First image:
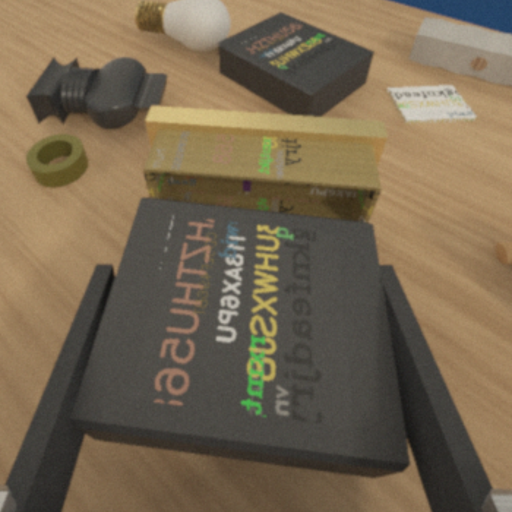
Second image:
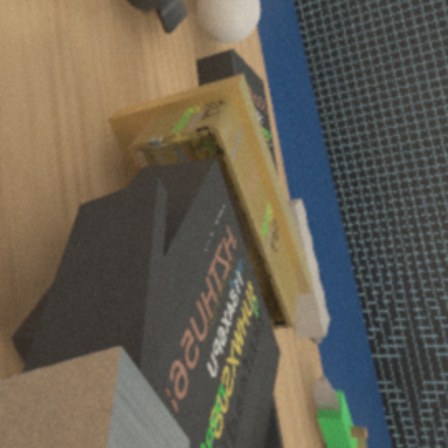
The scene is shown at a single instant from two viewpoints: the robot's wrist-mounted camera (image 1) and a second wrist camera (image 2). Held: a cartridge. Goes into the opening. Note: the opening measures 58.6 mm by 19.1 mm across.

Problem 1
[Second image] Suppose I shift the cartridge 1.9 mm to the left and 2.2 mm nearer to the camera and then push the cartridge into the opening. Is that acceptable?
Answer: No. That move goes the wrong way. Tilt the cartridge's back end 2.4° to the right, pivoting on its leading end. Turn it 3.1° anticlockwise, as seen from its back end. Move the cartridge 1.9 mm to the left and 2.2 mm further from the camera. Then slide it straight in.
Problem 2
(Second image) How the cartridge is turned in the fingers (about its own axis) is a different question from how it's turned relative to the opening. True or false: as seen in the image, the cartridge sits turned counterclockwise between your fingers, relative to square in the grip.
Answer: False
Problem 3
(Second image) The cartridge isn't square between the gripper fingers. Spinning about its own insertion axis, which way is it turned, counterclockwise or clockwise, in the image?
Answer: clockwise
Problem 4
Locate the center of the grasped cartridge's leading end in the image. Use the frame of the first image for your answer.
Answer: (253, 226)
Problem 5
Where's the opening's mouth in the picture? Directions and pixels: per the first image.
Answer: (257, 205)
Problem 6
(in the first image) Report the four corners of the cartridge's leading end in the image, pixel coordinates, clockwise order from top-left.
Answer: (146, 197), (367, 222), (350, 252), (153, 230)
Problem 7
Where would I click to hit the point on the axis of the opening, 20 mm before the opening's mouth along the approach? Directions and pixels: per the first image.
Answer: (252, 269)
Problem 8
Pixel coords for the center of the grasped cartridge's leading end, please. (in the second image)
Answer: (216, 263)
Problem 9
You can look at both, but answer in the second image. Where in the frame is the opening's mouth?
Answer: (215, 242)
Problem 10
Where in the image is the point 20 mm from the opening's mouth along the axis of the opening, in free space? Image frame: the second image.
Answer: (195, 300)
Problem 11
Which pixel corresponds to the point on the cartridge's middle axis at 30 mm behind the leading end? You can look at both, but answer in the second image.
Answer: (174, 374)
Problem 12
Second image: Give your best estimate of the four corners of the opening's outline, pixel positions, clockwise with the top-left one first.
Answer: (140, 153), (210, 136), (282, 322), (218, 325)
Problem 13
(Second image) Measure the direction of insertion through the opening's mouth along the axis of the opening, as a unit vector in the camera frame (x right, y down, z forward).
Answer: [0.28, -0.46, 0.84]
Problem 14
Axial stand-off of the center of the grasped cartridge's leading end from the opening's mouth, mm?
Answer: 9.1 mm
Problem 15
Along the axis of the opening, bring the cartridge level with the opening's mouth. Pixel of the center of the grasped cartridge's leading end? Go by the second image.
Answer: (224, 238)
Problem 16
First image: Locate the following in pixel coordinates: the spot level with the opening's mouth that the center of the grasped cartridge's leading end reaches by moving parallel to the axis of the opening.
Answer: (255, 199)
